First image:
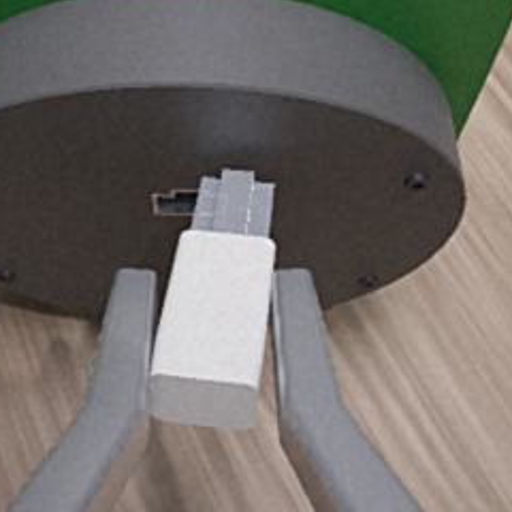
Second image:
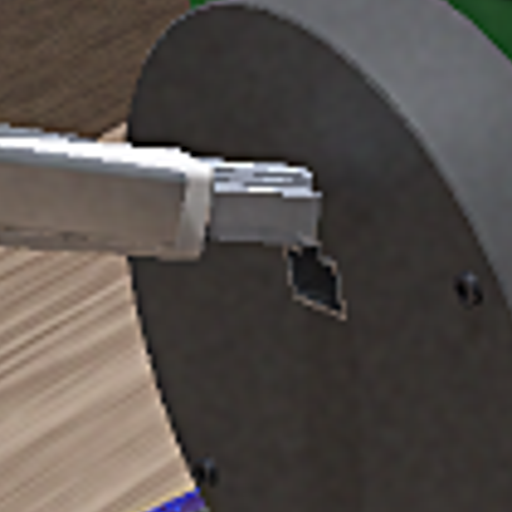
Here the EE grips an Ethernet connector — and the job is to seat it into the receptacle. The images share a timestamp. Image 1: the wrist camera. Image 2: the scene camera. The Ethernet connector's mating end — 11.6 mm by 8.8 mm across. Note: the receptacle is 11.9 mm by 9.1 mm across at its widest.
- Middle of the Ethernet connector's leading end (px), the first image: [237, 194]
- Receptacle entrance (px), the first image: [190, 205]
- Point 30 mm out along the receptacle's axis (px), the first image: [187, 362]
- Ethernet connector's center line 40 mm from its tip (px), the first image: [203, 393]
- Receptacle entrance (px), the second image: [314, 280]
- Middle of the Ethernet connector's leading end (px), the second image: [300, 211]
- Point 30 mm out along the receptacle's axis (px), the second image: [111, 354]
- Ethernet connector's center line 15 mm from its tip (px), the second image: [190, 204]
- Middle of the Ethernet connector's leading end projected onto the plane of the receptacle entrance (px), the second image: [330, 201]
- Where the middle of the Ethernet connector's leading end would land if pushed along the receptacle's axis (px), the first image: [236, 171]
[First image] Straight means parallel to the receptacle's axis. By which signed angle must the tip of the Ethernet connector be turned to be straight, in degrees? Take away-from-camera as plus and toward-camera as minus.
-20.2°
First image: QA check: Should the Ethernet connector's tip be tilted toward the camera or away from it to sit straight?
The tip should be tilted 20.2° toward the camera.
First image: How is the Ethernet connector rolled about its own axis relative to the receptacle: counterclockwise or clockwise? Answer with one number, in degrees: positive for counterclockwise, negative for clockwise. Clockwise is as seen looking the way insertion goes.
+1.1
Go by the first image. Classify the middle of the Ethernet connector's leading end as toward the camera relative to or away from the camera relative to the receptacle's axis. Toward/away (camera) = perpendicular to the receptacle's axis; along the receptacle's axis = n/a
Toward
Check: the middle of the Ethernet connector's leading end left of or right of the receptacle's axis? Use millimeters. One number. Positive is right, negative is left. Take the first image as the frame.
+8
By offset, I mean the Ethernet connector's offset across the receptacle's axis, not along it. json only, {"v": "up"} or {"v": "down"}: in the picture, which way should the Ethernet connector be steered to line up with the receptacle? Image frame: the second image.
{"v": "down"}
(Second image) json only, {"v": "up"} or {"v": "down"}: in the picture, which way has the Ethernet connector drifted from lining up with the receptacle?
{"v": "up"}
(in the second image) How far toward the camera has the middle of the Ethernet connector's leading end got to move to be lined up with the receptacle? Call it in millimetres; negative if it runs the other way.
-12
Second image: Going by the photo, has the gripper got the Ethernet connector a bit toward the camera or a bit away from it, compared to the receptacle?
A bit toward the camera, 12 mm.
